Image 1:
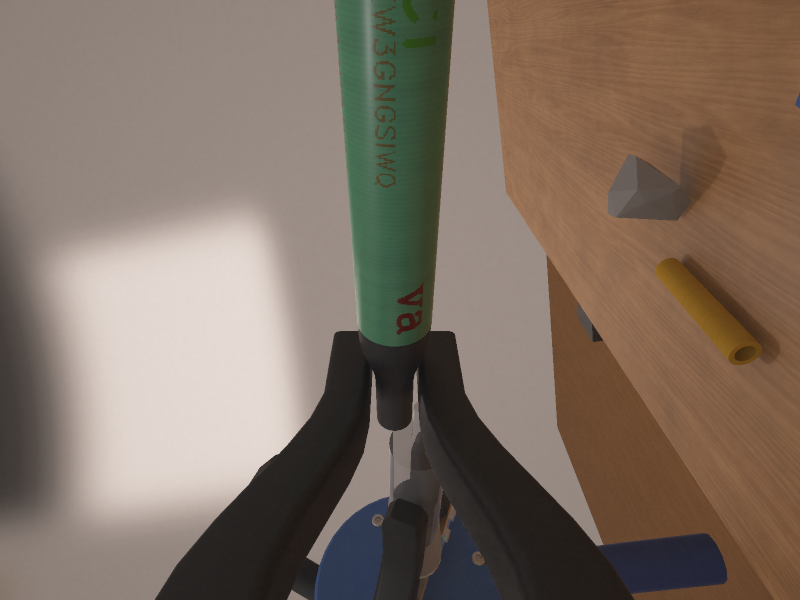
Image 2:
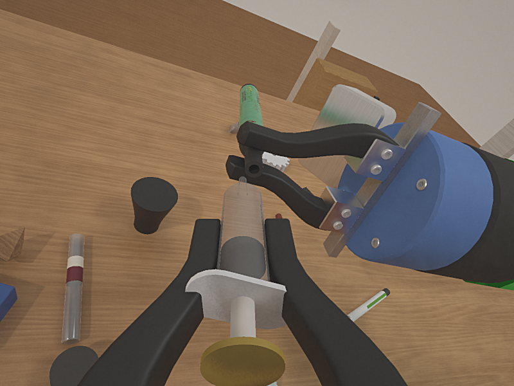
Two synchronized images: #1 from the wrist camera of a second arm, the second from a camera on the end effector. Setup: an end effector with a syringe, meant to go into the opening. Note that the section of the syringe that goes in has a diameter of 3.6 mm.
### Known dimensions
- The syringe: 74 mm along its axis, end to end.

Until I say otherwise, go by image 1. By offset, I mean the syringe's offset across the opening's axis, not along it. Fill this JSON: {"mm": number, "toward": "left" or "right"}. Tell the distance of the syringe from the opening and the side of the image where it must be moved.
{"mm": 5.5, "toward": "left"}

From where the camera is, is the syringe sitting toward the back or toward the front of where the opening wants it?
back
